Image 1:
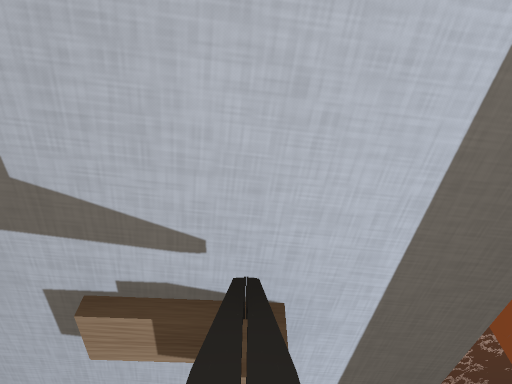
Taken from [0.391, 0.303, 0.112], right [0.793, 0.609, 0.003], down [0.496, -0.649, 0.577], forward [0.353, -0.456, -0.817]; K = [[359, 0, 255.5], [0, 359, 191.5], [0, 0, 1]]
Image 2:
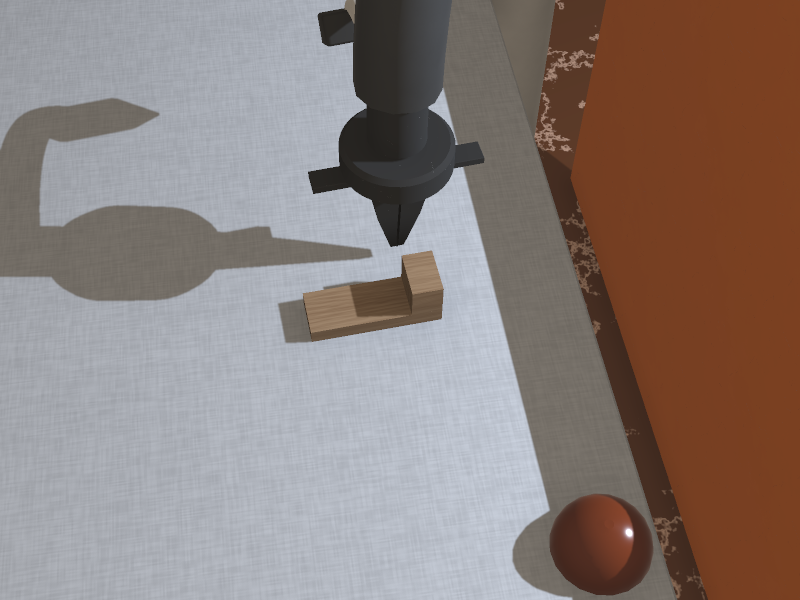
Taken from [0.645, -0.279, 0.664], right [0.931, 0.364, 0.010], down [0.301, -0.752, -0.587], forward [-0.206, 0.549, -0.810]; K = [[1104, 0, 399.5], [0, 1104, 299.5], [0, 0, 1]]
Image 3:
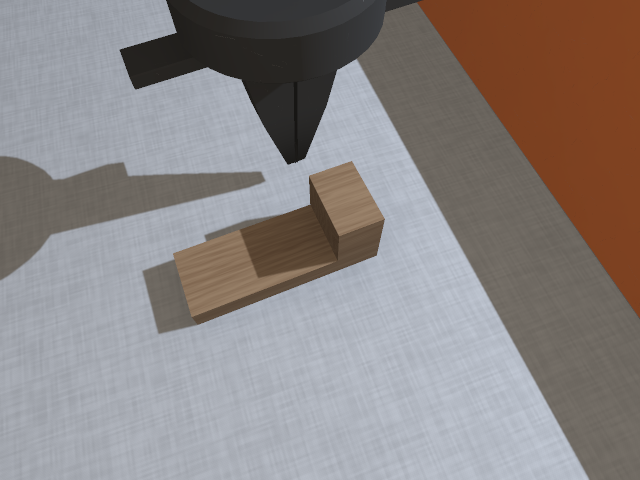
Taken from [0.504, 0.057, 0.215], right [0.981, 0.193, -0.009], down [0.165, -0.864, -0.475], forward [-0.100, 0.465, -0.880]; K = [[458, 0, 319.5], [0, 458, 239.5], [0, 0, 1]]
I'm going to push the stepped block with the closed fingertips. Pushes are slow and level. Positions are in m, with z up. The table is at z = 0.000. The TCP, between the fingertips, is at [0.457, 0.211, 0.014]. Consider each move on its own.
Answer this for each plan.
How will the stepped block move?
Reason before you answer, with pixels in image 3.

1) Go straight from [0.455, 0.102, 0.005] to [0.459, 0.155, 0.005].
Center of mass: [299, 240]
Path: [239, 354] to [274, 254]
Looking along the push, its line passes 0.011 m left of the center of mass.
Pushing on the left turns it clockwise.
Answer: It slides, and turns clockwise by about 25° (seen from above).

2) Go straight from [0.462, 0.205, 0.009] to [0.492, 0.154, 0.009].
Center of mass: [299, 240]
Path: [301, 173] to [338, 264]
Looking along the push, its line passes 0.014 m left of the center of mass.
Pushing on the left turns it clockwise.
Answer: It slides, and turns clockwise by about 40° (seen from above).

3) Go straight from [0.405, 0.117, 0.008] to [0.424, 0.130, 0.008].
Center of mass: [299, 240]
Path: [144, 302] to [192, 284]
The line of the push goes through the center of mass.
That leaves almost no lever to turn it.
Answer: It slides along with almost no turn.

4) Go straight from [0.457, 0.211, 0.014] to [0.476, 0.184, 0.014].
Center of mass: [299, 240]
Path: [293, 158] to [318, 204]
Looking along the push, its line passes 0.017 m left of the center of mass.
Pushing on the left turns it clockwise.
Answer: It slides, and turns clockwise by about 10° (seen from above).

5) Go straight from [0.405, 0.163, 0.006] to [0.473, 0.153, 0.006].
Center of mass: [299, 240]
Path: [179, 223] to [300, 261]
Looking along the push, its line passes 0.008 m right of the center of mass.
Pushing on the right turns it counterclockwise.
Answer: It slides, and turns counterclockwise by about 30° (seen from above).
